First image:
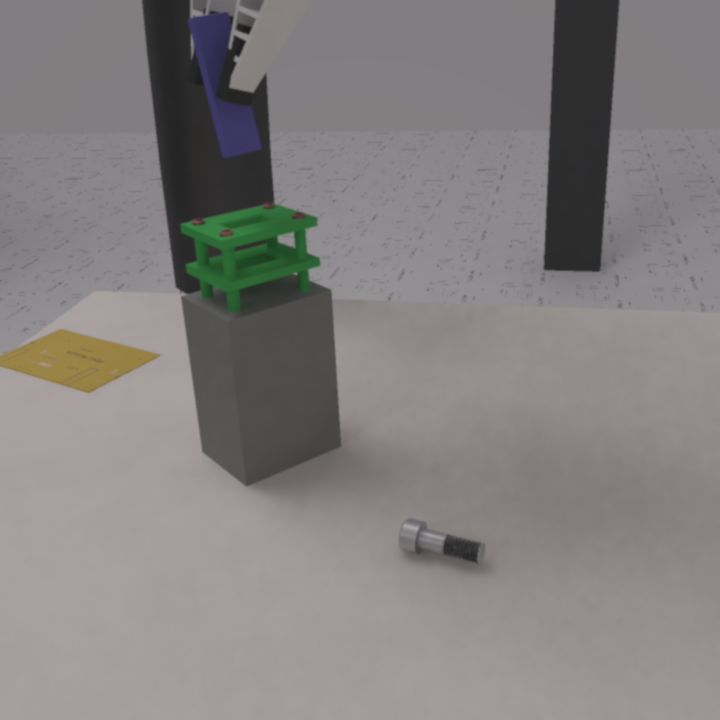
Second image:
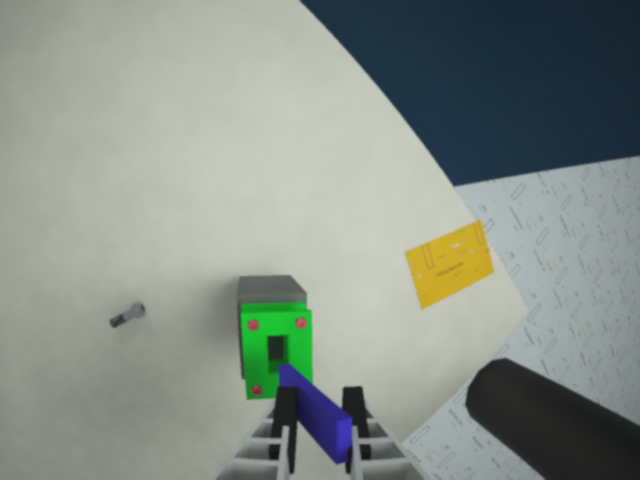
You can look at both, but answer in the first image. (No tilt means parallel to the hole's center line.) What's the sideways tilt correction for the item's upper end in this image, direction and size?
Right, 9°
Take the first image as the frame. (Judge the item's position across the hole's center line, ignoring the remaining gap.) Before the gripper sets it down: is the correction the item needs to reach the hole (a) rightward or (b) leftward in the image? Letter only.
b
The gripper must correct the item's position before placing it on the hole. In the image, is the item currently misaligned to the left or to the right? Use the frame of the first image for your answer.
To the right
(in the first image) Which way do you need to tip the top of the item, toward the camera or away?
toward
